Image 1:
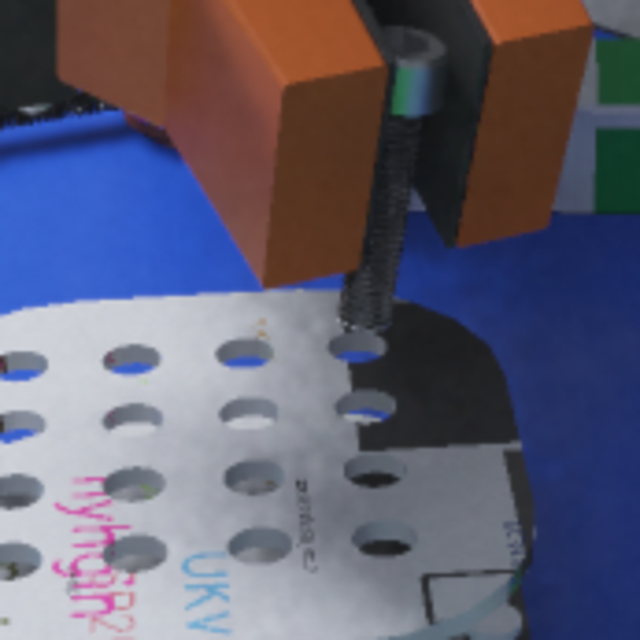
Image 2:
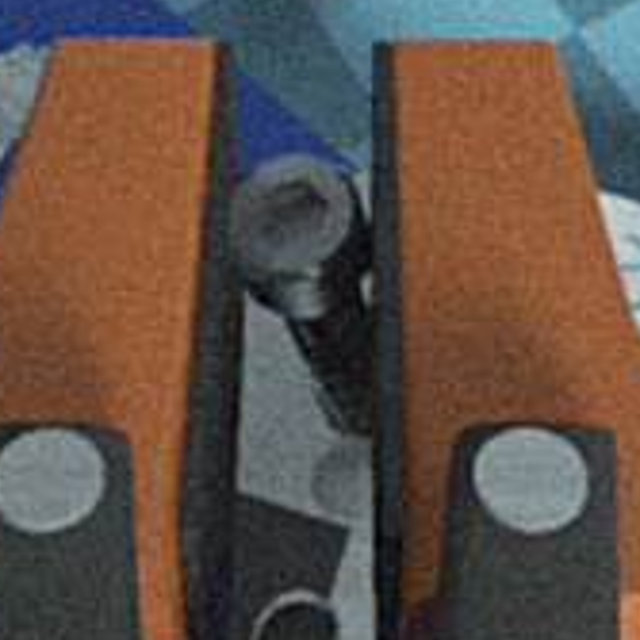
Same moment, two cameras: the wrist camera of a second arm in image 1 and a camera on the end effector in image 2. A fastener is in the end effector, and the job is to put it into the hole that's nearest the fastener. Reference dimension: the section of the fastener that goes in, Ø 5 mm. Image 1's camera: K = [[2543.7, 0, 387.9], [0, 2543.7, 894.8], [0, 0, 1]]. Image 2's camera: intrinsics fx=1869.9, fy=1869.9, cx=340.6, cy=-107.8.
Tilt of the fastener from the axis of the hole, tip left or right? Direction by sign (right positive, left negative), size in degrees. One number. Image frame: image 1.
-9.2
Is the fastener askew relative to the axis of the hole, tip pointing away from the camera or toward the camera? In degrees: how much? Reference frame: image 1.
0.8° toward
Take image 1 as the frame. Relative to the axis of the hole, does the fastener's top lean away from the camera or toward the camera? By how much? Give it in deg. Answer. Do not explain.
0.8° away
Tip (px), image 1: (363, 319)
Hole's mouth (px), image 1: (374, 470)
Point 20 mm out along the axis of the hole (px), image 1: (370, 280)
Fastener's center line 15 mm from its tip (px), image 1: (387, 166)
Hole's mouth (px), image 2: (350, 478)
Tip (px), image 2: (361, 404)
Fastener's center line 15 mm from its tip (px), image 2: (323, 303)
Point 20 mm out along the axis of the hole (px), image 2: (352, 377)
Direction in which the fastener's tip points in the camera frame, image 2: [0.15, 0.60, 0.78]
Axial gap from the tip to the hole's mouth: 16.0 mm
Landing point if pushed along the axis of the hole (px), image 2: (359, 482)
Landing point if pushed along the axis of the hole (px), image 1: (367, 469)
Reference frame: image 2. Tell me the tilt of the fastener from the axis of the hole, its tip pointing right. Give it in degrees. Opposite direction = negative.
8.9
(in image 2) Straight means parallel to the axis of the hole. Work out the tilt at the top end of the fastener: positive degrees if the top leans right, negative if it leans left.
-8.9°
